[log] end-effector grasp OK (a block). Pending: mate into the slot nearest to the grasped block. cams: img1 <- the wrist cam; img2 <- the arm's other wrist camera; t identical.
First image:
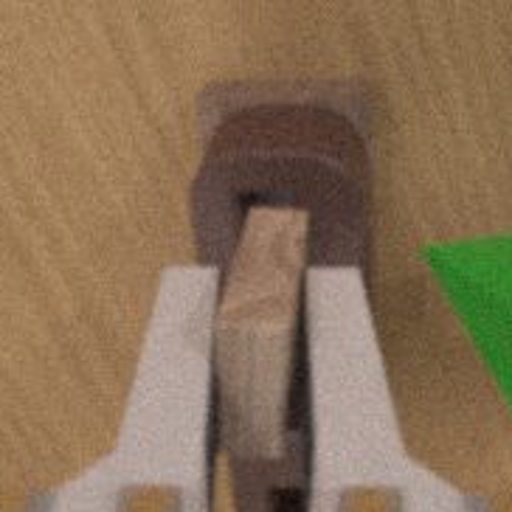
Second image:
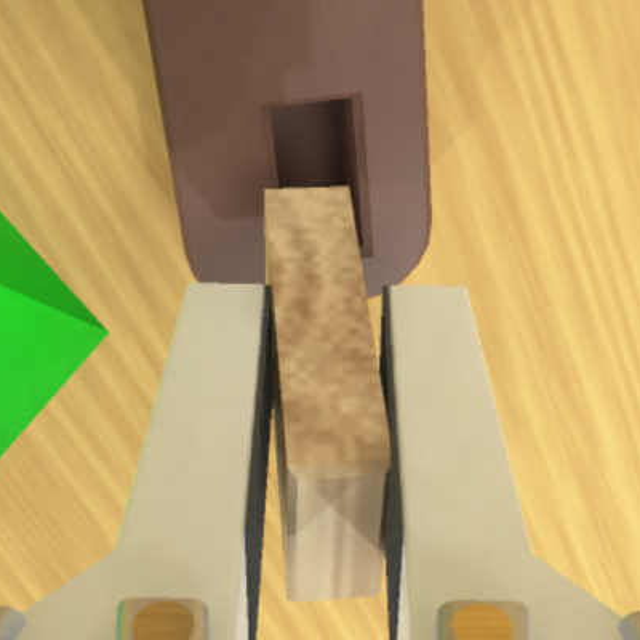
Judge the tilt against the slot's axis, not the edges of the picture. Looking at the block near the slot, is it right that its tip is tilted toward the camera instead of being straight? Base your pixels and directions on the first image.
No
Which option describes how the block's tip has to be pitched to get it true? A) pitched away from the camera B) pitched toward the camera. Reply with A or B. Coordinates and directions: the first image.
B
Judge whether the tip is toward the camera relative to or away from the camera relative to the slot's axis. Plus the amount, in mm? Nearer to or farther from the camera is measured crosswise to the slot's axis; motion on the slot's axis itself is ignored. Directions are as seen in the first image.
3.9 mm toward
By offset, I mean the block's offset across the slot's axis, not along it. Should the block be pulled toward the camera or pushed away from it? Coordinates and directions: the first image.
pushed
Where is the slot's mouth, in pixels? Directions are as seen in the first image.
[268, 244]
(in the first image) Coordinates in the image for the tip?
[277, 263]
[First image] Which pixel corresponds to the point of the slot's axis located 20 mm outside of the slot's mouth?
[253, 307]
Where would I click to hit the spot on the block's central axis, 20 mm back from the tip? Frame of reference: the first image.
[266, 316]
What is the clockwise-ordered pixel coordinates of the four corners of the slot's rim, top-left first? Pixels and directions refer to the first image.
[235, 195], [291, 194], [298, 291], [246, 290]
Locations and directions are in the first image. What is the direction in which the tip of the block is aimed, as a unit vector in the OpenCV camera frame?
[0.09, -0.40, 0.91]
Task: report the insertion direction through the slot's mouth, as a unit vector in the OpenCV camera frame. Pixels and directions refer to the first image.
[0.12, -0.55, 0.83]
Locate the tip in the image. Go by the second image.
[304, 252]
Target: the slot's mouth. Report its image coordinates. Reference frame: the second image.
[319, 183]
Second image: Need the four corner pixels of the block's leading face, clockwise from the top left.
[271, 190], [340, 188], [335, 309], [272, 311]
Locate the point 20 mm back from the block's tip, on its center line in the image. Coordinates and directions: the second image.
[318, 372]
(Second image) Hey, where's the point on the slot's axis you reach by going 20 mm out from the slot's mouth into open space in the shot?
[339, 266]
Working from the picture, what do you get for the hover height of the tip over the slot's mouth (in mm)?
10.9
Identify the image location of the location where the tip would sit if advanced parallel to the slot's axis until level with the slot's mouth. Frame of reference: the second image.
[296, 208]
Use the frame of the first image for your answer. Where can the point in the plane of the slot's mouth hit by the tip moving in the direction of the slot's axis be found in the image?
[284, 230]
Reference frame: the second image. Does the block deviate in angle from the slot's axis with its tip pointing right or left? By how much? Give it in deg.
3 deg right
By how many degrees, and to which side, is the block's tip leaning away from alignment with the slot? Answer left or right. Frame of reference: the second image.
3 degrees, right
